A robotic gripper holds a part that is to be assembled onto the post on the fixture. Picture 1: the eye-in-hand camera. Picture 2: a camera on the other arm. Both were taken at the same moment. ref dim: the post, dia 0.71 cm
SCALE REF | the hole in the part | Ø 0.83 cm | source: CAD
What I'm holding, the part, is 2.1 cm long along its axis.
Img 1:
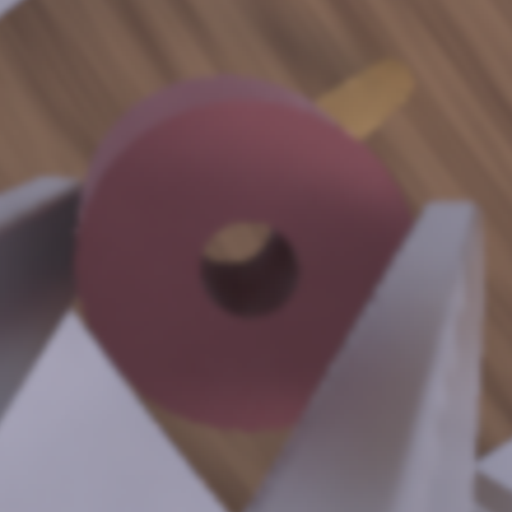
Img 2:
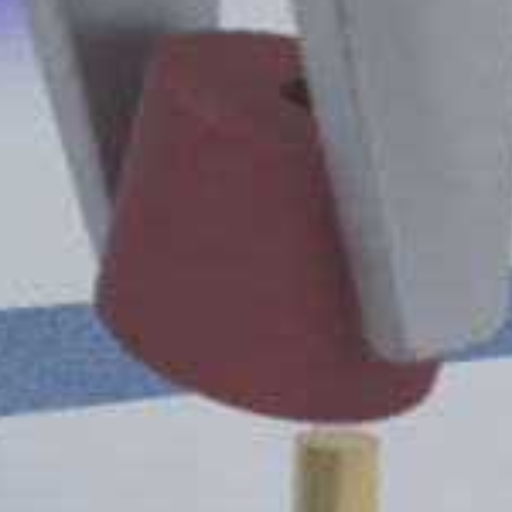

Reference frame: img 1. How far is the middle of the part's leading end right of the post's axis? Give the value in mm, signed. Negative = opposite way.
-4
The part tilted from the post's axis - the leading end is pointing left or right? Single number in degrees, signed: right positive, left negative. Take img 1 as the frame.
-20
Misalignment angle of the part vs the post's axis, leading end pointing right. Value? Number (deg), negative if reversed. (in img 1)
-20
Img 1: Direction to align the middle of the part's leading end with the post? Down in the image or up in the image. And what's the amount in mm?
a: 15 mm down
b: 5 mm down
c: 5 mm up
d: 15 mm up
c
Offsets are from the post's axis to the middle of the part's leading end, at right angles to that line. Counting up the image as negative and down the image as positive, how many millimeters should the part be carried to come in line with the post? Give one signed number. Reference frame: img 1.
-5 mm
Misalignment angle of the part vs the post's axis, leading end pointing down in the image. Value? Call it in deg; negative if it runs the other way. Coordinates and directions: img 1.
+1
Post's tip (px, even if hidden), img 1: (286, 160)
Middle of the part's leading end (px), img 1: (228, 220)
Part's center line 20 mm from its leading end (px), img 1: (249, 268)
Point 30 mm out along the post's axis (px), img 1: (203, 222)
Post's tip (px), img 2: (337, 438)
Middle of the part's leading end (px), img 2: (265, 331)
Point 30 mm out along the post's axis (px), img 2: (350, 73)
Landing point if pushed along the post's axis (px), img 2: (262, 435)
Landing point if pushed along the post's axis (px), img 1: (250, 203)
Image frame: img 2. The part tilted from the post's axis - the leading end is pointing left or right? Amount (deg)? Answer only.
Left, 13°
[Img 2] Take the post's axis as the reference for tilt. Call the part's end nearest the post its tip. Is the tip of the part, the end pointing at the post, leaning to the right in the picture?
No
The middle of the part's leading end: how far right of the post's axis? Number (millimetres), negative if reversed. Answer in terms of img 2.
-6
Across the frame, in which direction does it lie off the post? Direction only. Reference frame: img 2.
left
